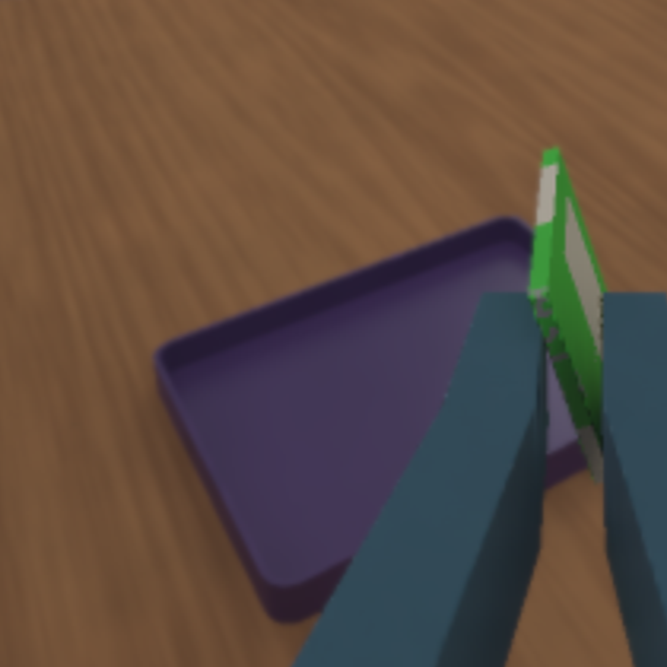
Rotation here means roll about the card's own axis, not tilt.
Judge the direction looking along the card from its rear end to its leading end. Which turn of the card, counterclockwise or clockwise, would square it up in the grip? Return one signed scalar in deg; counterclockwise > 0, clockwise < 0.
-16

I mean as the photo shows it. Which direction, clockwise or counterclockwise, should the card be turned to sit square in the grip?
Clockwise

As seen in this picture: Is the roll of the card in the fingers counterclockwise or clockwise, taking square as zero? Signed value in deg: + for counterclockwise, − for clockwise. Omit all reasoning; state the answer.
16
